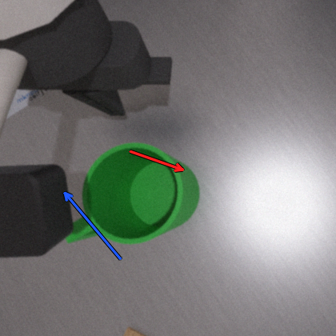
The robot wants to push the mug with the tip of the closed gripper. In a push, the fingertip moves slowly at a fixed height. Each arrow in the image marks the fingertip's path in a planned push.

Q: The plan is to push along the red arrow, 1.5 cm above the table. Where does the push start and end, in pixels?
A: From [130, 151] to [182, 169]

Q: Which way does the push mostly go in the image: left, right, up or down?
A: right

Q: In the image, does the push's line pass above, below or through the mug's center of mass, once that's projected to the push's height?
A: Above it

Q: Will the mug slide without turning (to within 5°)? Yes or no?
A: No
